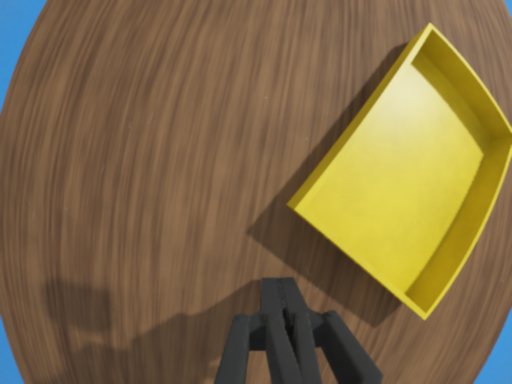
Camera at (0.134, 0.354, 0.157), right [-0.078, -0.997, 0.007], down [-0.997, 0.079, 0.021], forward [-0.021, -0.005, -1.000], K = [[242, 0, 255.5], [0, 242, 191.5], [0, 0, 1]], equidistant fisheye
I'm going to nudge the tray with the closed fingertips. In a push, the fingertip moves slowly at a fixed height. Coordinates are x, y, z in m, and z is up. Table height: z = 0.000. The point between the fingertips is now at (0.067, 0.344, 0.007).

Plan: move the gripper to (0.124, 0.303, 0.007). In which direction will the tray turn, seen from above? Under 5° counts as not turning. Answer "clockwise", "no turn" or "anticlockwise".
clockwise
